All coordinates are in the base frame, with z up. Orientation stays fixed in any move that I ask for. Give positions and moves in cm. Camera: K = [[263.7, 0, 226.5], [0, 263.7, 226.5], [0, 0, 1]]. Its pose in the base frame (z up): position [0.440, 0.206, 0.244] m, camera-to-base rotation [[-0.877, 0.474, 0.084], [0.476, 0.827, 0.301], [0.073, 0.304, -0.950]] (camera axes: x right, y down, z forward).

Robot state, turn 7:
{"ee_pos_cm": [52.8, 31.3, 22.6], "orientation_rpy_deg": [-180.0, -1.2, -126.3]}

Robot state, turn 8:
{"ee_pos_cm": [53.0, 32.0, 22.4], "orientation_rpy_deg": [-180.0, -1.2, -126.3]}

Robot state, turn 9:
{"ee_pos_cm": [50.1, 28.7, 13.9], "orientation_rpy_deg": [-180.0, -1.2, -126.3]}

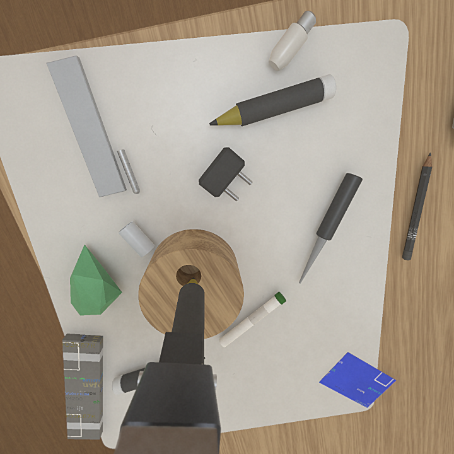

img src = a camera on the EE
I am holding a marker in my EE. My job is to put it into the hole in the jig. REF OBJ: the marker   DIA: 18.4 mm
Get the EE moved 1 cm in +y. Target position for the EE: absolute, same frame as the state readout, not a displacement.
[50.1, 29.7, 13.9]

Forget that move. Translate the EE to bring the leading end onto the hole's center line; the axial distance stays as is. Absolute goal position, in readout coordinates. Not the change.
[50.3, 28.3, 13.9]

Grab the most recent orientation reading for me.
[-180.0, -1.2, -126.3]
